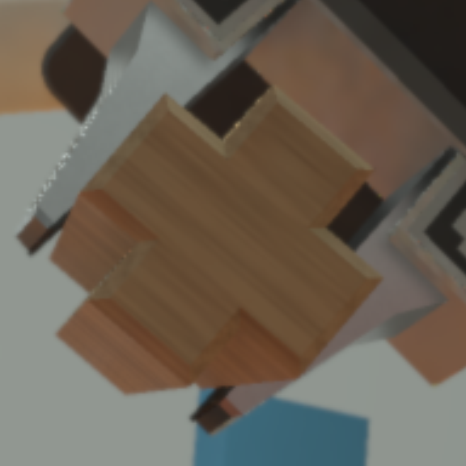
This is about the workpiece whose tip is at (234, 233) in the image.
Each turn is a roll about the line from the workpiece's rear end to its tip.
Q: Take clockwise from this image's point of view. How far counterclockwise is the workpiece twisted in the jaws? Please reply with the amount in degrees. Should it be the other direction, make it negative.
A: 5

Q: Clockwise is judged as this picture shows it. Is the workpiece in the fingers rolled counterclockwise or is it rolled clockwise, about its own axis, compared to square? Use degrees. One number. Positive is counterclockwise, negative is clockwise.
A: 5

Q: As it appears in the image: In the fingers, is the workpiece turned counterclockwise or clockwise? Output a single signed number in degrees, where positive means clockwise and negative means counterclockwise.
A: -5
